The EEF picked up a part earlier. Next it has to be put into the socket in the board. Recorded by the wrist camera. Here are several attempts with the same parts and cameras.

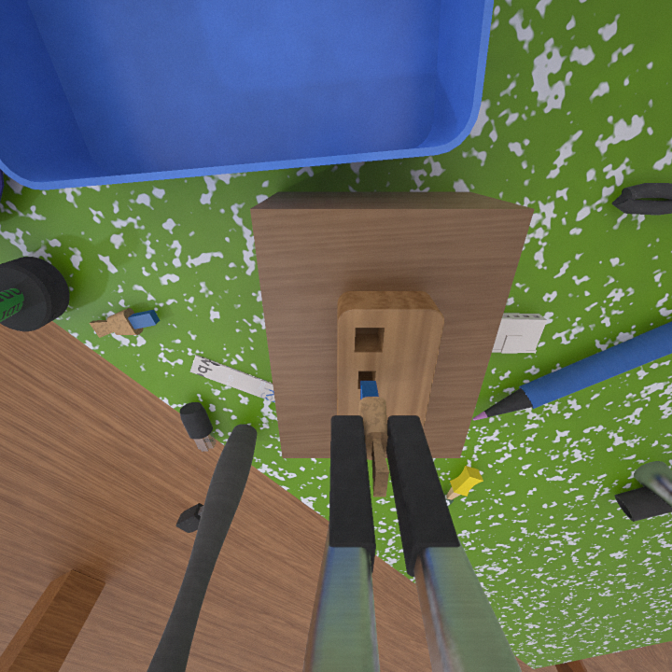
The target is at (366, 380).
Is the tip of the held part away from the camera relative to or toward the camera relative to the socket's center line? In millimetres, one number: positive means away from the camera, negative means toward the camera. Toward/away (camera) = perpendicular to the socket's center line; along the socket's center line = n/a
0.0

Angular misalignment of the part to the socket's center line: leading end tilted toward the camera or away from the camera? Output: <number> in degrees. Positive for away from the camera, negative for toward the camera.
0

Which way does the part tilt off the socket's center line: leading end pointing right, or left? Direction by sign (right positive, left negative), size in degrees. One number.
0

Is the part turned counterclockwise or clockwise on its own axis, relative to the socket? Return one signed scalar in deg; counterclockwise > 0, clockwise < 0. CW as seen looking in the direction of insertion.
0

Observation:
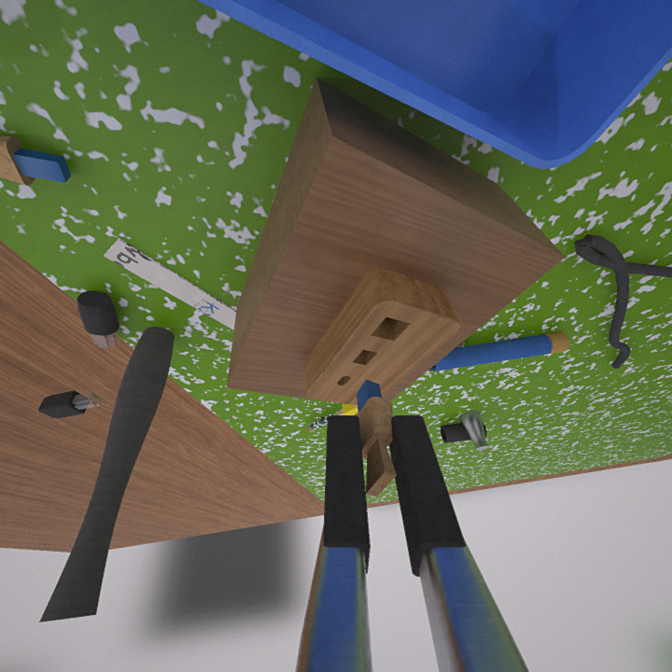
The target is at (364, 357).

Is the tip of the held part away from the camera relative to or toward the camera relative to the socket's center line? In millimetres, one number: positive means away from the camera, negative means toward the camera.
2.3

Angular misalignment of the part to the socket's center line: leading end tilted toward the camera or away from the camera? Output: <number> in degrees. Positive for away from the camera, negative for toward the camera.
22

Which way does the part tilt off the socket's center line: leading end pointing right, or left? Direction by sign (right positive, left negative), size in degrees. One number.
2

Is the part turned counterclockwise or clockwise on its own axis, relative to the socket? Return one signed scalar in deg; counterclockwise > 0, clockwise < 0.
0

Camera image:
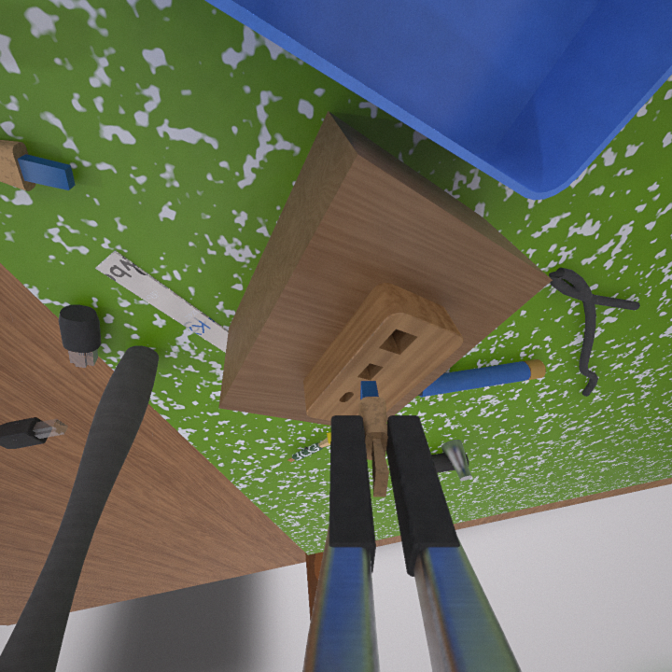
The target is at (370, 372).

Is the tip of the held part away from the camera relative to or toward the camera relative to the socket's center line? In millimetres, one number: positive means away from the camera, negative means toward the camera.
-1.3

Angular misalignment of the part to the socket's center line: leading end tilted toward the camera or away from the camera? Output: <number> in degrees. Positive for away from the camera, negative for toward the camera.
17

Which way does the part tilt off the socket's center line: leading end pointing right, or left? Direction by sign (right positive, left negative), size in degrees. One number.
5

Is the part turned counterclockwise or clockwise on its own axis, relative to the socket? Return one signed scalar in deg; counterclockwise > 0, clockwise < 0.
29

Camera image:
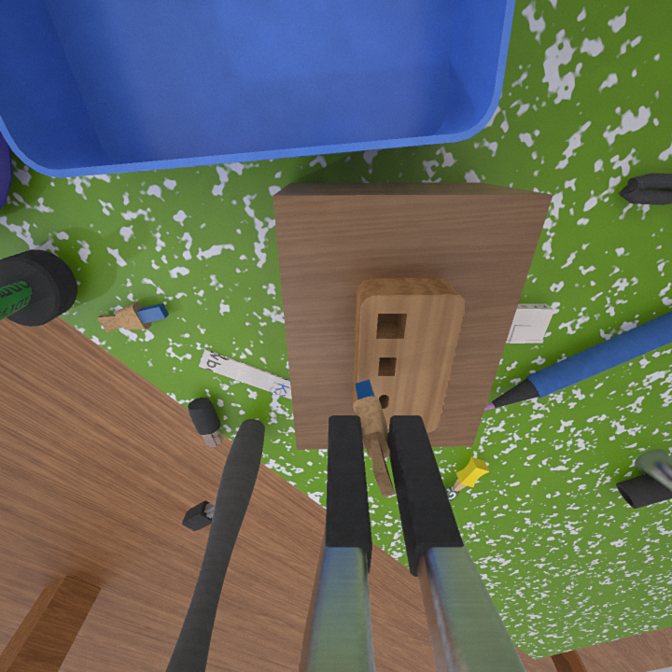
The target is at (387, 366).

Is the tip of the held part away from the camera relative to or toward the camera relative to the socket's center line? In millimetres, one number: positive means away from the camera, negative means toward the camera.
1.7

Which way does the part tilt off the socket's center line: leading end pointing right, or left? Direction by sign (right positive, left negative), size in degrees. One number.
-2

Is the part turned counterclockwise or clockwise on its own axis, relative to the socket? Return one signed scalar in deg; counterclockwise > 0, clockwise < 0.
18

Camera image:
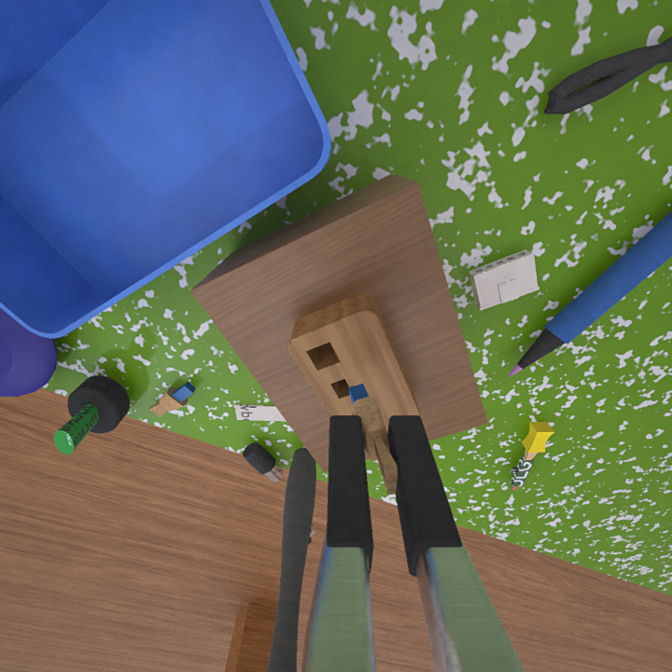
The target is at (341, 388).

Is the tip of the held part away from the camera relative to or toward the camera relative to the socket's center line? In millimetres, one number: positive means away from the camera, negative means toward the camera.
-7.8

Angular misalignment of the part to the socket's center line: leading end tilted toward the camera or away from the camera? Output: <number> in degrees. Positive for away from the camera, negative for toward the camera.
4

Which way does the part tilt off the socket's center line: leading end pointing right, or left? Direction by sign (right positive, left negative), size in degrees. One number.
-10

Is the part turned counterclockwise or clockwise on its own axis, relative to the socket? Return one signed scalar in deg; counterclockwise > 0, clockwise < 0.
-15

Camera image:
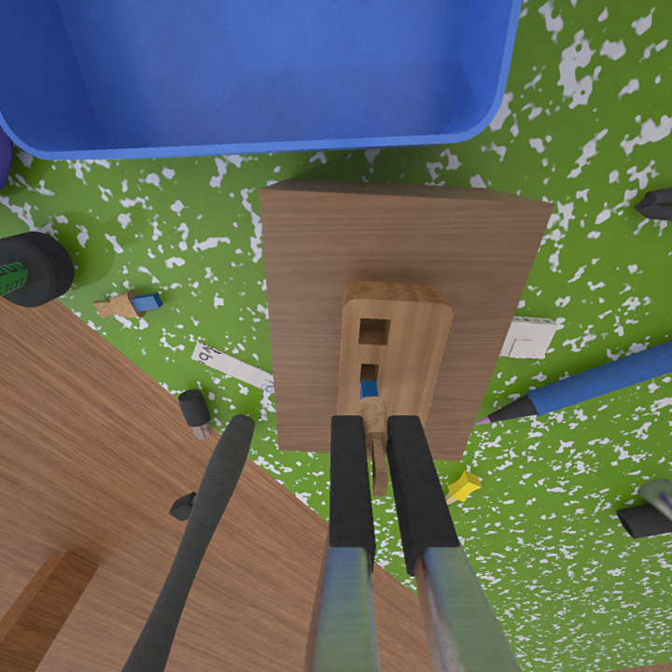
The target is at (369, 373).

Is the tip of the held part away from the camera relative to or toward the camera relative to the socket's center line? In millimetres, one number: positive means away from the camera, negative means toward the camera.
4.4

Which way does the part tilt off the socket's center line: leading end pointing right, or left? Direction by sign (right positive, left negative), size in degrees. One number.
-2

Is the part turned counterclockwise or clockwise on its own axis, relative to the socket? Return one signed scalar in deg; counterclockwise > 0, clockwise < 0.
2
